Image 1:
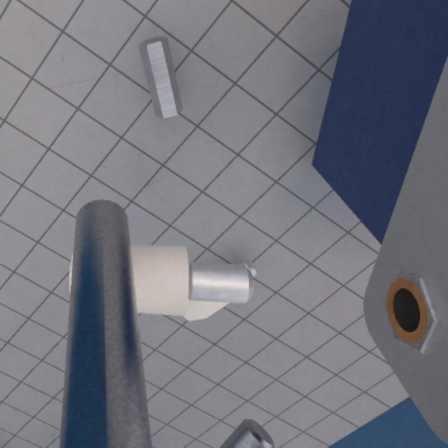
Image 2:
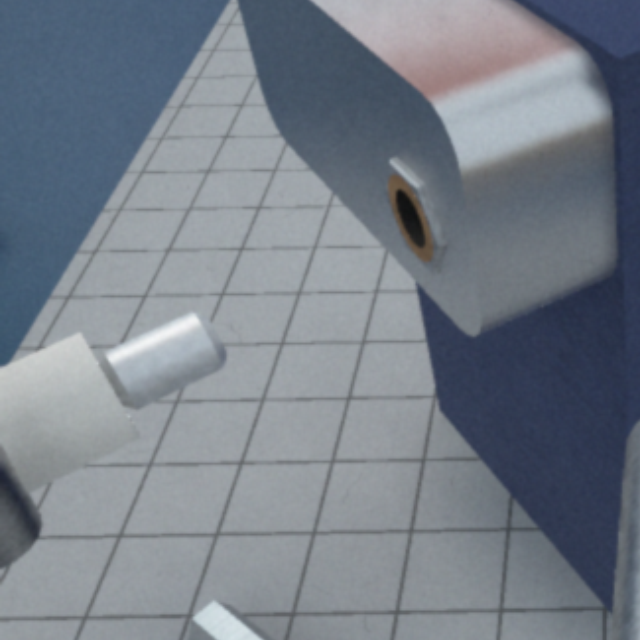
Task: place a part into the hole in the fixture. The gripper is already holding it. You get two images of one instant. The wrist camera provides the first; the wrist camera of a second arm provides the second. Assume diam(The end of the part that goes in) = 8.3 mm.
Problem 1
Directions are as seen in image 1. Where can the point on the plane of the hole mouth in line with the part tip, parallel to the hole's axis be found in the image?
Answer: (389, 288)
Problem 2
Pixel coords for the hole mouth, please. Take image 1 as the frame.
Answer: (406, 310)
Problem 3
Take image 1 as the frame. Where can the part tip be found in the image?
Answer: (250, 284)
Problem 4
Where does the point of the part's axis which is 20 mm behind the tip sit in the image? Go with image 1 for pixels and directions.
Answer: (157, 279)
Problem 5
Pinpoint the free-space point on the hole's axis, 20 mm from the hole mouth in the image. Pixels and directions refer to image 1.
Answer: (305, 307)
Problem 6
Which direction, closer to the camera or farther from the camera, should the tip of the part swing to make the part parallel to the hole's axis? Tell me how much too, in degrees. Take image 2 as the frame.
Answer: farther, 1°
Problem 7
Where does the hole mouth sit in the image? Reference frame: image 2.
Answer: (410, 218)
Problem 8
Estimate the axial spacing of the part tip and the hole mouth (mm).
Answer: 29.3 mm
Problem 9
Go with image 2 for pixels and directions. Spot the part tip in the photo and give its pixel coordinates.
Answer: (216, 336)
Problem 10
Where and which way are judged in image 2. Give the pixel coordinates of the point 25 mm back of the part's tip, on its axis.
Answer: (22, 427)
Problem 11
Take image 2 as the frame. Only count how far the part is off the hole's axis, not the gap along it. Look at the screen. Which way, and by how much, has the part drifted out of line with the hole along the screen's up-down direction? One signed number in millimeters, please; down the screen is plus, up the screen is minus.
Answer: +5.2 mm
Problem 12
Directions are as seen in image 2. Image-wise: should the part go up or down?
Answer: Up
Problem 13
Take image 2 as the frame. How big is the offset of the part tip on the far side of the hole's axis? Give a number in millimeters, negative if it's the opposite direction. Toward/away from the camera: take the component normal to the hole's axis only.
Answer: +3.9
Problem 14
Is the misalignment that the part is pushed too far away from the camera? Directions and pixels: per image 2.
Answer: Yes
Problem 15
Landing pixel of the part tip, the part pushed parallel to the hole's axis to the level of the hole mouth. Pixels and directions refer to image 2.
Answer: (417, 256)
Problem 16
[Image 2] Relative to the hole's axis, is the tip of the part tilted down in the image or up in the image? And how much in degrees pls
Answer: up, 4°
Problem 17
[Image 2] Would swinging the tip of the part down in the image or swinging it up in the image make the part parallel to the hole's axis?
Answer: down
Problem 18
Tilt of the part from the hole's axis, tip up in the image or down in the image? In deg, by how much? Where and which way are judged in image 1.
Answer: down, 2°
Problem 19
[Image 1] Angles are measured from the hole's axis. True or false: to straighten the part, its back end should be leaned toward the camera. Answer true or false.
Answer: true
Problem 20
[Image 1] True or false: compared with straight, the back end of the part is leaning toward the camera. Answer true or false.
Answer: false
